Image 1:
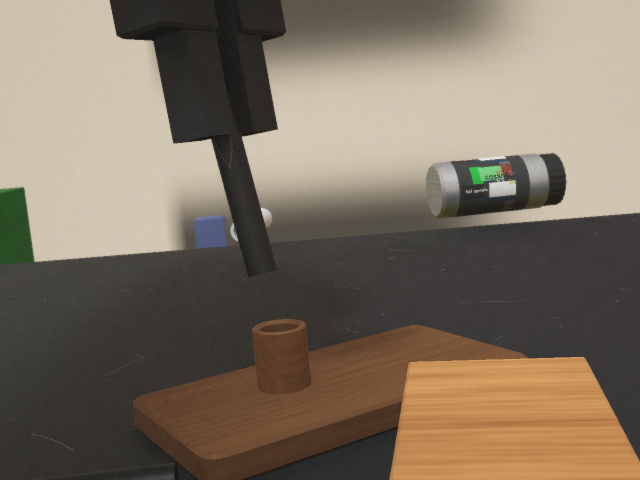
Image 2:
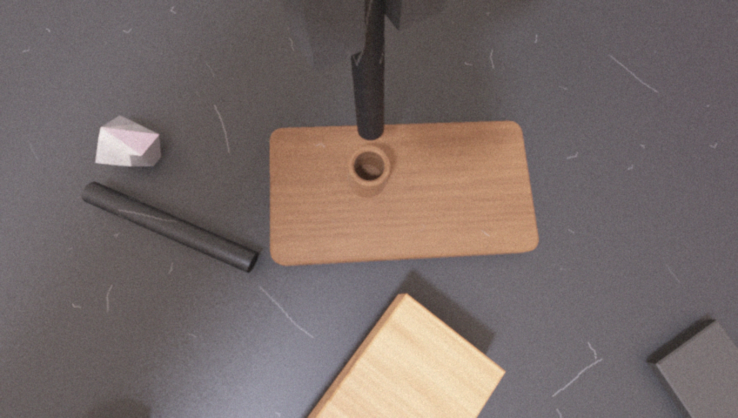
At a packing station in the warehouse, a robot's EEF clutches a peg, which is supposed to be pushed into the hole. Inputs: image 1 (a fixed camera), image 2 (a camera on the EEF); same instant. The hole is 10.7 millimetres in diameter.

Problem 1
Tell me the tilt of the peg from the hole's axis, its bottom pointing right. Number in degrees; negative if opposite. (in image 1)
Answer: +10

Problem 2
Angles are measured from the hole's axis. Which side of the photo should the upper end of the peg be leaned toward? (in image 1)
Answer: The right.

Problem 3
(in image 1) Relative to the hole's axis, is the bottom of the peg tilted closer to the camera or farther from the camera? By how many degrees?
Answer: Closer, 10 degrees

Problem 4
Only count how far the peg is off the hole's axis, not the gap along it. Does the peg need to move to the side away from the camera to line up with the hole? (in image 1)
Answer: No
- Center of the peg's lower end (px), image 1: x=262, y=273
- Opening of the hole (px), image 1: x=279, y=325
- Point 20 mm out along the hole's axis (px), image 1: x=272, y=253
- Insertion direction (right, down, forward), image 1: [0.08, 0.98, 0.15]
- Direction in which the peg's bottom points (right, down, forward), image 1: [0.26, 0.97, 0.00]
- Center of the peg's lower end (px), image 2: x=370, y=129
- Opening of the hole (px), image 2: x=369, y=165
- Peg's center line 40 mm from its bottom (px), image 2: x=366, y=19
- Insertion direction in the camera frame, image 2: [-0.06, 0.22, 0.97]
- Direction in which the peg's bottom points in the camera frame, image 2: [0.03, 0.43, 0.90]
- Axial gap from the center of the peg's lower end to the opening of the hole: 13.6 mm
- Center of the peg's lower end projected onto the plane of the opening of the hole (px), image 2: x=368, y=145
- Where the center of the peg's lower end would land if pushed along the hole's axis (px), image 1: x=267, y=321

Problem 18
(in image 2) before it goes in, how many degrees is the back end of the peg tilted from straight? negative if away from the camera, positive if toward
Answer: -12°

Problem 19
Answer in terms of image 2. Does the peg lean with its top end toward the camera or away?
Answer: away

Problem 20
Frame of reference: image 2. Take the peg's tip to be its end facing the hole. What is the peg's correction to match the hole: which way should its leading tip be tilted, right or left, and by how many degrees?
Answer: Left, 7 degrees

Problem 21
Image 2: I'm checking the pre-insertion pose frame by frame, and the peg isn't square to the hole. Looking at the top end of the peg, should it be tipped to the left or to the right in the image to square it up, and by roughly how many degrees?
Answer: To the right, about 7°
